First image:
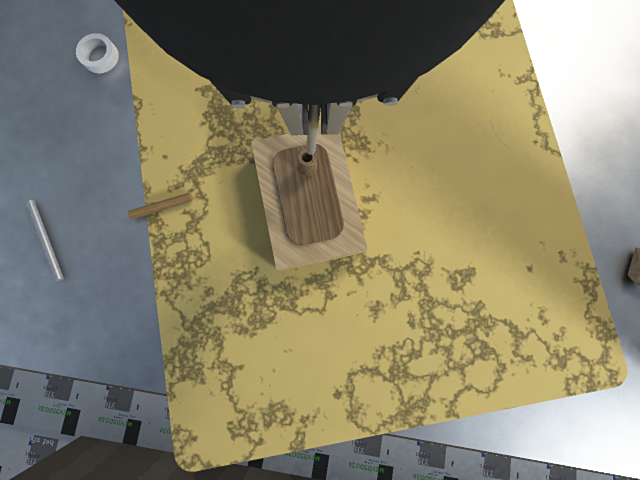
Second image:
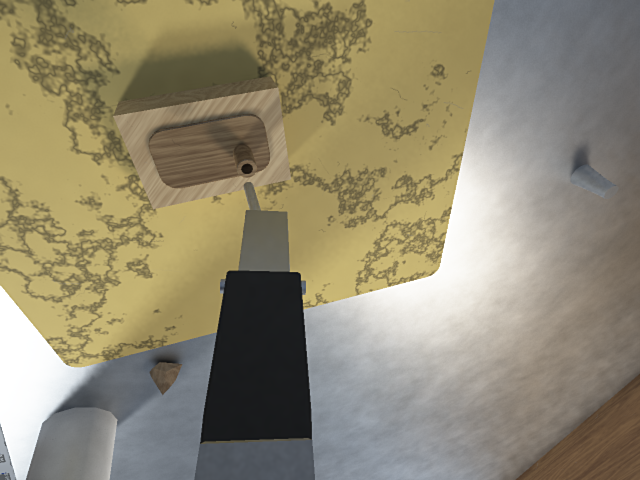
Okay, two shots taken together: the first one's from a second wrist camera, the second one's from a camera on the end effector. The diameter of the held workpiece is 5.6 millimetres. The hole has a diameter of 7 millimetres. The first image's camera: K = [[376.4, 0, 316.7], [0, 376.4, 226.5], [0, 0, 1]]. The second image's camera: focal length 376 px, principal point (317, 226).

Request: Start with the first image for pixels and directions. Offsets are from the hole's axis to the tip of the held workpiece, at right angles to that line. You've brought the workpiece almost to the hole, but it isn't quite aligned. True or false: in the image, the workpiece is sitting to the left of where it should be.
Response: False
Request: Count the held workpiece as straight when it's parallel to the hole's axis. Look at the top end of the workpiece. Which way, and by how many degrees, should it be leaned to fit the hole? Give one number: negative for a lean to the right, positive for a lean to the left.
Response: +4°
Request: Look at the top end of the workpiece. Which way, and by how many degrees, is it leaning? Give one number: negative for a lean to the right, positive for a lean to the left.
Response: -4°
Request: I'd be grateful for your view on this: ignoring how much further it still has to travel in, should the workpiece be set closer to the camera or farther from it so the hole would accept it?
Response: farther
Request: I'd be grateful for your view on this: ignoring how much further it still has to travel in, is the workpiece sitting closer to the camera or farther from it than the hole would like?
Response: closer
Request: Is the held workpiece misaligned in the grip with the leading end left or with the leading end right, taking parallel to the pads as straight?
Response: left
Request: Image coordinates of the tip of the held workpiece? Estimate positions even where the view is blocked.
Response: (310, 150)
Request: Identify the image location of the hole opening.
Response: (307, 157)
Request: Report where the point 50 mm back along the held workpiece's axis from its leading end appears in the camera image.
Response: (314, 109)
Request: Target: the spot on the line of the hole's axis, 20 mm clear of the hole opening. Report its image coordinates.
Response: (305, 145)
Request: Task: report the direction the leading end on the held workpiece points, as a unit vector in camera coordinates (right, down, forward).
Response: [-0.05, 0.19, 0.98]
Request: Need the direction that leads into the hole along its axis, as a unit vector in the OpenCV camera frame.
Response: [0.01, 0.17, 0.99]
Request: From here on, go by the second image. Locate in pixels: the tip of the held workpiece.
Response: (248, 186)
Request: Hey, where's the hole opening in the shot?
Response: (247, 168)
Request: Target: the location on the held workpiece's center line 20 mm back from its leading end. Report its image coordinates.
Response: (254, 206)
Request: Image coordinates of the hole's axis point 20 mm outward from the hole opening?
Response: (252, 185)
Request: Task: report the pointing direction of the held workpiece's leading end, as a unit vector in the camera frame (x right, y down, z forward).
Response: [-0.29, -0.63, 0.72]
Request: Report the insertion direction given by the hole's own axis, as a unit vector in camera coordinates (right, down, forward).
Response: [-0.28, -0.58, 0.77]
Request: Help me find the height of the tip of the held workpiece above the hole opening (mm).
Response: 15.6 mm
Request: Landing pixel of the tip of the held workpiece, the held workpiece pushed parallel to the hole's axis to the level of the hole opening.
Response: (244, 173)
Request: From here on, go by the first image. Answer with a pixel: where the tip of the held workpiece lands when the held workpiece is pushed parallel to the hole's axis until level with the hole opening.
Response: (311, 159)
